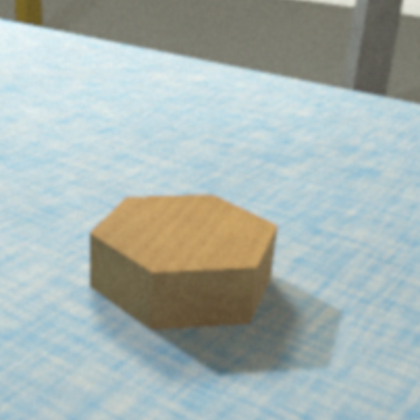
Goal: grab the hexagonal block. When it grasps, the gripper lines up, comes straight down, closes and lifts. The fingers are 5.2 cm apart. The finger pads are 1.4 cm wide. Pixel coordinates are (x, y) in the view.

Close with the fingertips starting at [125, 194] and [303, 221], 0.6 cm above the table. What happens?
The fingers miss it, and close on air.
